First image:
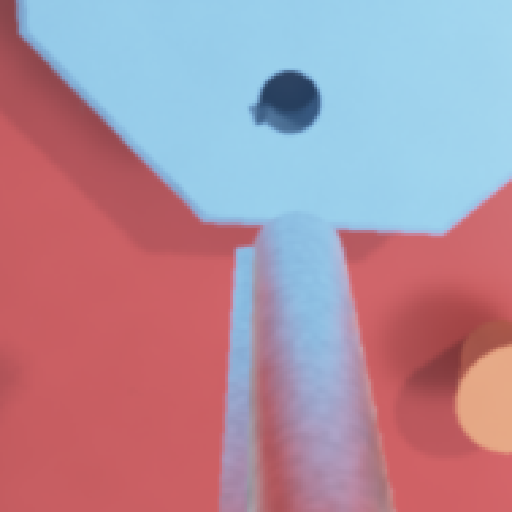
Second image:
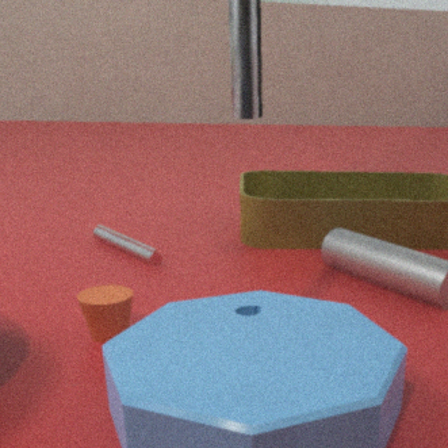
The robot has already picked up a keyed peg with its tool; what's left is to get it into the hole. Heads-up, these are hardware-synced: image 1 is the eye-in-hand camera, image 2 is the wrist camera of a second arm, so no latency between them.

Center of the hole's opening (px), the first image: (289, 102)
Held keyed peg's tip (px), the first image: (297, 256)
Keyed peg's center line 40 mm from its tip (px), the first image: (317, 489)
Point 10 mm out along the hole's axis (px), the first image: (290, 118)
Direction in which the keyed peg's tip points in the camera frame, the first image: [-0.05, -0.47, 0.88]
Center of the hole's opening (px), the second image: (248, 310)
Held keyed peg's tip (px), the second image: (245, 117)
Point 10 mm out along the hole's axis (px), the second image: (247, 285)
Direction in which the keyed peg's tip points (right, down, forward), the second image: [-0.02, 0.91, 0.42]
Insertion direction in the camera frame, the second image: [-0.03, 0.91, 0.41]
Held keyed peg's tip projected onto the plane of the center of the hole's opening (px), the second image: (247, 311)
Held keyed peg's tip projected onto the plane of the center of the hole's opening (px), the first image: (292, 98)
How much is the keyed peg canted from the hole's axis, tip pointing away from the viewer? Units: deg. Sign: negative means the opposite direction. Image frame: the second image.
1
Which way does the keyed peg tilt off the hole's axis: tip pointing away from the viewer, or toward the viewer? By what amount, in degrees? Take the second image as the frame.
Away, 1 deg
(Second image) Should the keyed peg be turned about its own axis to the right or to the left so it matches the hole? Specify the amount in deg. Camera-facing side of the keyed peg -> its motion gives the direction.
Right, 17 deg
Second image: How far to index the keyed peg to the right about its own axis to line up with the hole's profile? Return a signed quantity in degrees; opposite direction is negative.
17
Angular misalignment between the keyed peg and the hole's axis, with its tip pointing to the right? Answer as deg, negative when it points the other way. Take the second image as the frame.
1
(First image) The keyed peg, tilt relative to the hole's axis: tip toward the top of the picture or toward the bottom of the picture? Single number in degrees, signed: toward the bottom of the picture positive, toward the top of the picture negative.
0
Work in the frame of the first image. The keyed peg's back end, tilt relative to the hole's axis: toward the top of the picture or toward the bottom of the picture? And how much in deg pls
0 deg
